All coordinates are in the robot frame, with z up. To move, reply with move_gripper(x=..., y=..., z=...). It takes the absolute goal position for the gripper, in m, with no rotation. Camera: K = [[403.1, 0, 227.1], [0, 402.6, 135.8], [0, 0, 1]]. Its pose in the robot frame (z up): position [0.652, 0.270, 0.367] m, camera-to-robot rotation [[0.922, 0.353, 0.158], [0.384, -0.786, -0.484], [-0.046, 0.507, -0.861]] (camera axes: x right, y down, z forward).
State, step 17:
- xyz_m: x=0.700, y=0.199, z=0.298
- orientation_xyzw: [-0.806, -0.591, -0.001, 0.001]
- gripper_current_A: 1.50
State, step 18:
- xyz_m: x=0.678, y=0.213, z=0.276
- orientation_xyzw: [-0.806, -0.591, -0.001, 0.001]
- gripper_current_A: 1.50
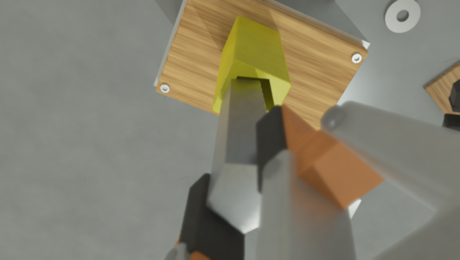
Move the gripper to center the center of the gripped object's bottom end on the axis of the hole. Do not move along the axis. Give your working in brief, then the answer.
Now at x=0.678, y=0.213, z=0.276
Move by x=0.003, y=0.001, z=0.000
x: 0.678 + 0.003 = 0.681
y: 0.213 + 0.001 = 0.214
z: 0.276 + 0.000 = 0.276
=> move_gripper(x=0.681, y=0.214, z=0.276)
